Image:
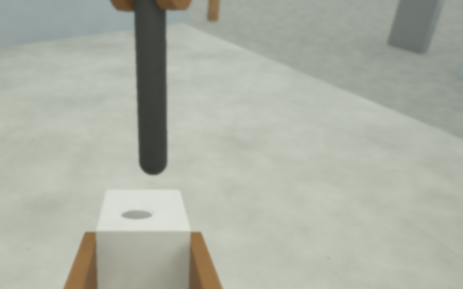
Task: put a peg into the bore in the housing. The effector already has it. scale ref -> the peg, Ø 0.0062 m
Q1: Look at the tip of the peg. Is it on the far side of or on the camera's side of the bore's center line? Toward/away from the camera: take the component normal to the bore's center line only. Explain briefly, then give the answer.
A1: Tip at [153, 174], bore at [136, 212]
Gap along the axis ≈ 10.4 mm
Pushed straight in, it lands at [153, 219]
Its miss has a component of 7.2 px towards the camera
Scale that way ≈ 1.59 px/mm
Offset = 7.2 / 1.59 = 4.5 mm
Answer: camera's side

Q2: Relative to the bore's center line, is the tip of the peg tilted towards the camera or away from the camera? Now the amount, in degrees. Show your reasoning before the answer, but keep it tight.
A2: If it were straight, the peg would be seen about 74° from end-on
It's seen about 70° from end-on
Its rear end leans 74 - 70 = 4° towards the camera, so its tip points away from the camera
Answer: away, 4°

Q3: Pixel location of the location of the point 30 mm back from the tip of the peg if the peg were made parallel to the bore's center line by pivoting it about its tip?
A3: [154, 28]

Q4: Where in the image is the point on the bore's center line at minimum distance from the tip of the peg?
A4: [136, 169]
